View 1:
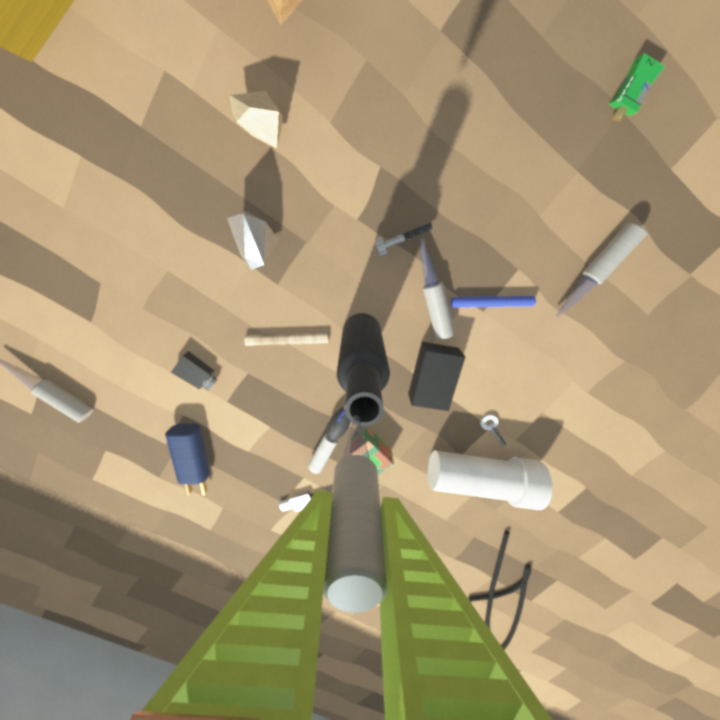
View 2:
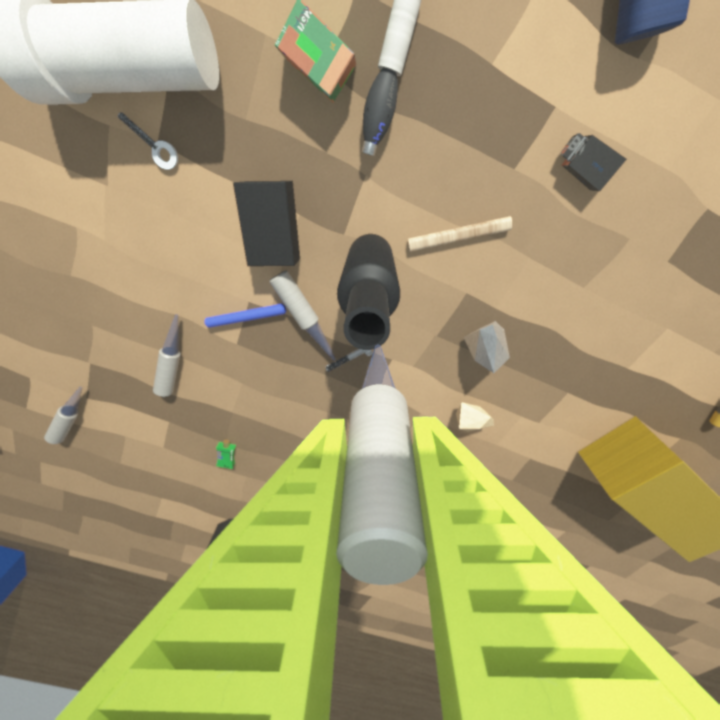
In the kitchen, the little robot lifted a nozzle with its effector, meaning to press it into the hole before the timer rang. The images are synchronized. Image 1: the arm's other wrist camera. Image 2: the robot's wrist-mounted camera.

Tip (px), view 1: (356,417)
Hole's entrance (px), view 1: (364,409)
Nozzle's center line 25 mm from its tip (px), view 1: (356,458)
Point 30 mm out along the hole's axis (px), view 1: (366,454)
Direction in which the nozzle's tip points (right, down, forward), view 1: [-0.01, -0.38, 0.93]
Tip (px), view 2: (378,347)
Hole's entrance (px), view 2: (366,329)
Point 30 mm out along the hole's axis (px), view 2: (364,374)
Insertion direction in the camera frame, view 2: [0.04, -0.49, 0.87]
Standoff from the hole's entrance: 10.4 mm
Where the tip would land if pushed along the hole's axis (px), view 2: (377,333)
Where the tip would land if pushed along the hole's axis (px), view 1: (356,404)

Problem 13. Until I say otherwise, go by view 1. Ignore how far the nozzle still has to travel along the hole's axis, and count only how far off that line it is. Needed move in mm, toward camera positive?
-2.5 mm

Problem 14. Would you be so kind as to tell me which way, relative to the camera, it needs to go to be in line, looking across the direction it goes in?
Away from the camera

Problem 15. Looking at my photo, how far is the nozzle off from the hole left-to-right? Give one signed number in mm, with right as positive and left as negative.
-3.4 mm
